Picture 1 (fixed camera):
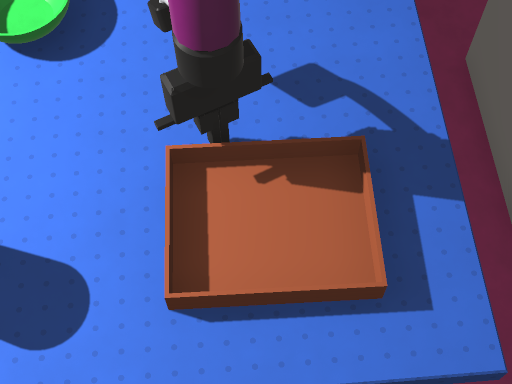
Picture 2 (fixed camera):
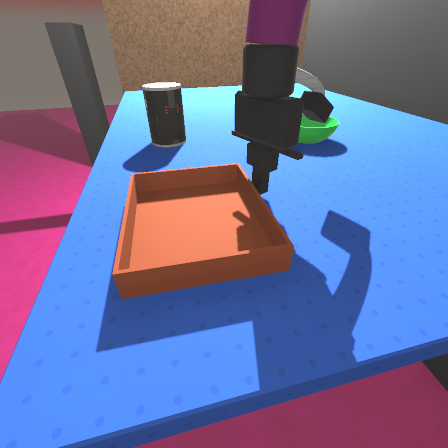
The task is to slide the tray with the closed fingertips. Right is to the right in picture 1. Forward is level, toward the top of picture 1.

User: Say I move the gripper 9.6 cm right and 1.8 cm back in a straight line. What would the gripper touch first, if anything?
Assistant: The tray
